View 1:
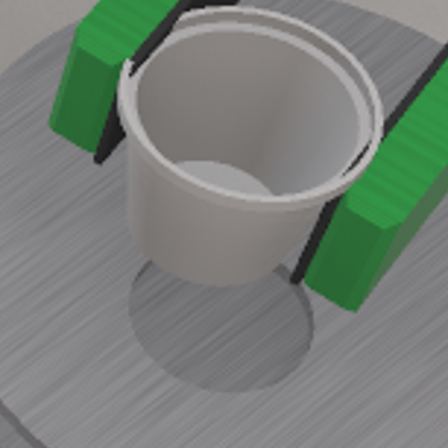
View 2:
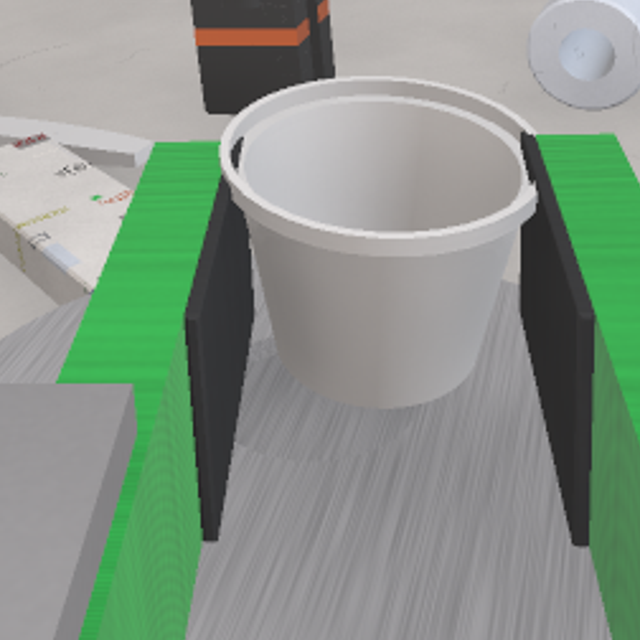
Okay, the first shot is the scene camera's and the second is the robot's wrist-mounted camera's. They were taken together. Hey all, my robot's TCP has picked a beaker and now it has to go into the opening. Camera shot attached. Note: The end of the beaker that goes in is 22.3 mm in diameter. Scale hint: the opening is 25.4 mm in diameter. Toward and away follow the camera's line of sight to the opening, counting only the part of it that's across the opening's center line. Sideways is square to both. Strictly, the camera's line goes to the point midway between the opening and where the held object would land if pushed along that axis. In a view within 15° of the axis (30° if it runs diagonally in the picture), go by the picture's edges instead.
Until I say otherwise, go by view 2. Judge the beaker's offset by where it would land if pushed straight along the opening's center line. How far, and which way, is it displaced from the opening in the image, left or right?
7.3 mm right
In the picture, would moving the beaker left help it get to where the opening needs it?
Yes
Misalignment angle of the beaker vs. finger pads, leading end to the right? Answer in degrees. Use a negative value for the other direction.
-3.2
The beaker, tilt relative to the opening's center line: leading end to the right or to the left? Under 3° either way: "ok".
ok
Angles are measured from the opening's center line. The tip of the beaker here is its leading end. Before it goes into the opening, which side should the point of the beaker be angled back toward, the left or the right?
It should be angled back toward the right.
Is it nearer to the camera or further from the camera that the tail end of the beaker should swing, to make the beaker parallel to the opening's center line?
Further
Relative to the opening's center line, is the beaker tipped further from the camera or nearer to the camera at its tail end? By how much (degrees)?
Nearer, 5.1°
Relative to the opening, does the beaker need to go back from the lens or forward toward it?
Back from the lens, 5.0 mm.
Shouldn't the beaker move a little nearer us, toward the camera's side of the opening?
No
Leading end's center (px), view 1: (208, 222)
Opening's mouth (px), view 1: (221, 314)
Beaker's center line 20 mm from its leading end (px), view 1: (243, 123)
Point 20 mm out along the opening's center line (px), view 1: (254, 232)
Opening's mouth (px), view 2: (313, 391)
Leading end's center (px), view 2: (375, 339)
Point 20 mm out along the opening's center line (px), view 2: (308, 238)
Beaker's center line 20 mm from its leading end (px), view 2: (381, 183)
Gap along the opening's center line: 10.2 mm
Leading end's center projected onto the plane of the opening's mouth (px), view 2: (376, 417)
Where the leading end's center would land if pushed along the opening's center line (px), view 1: (193, 263)
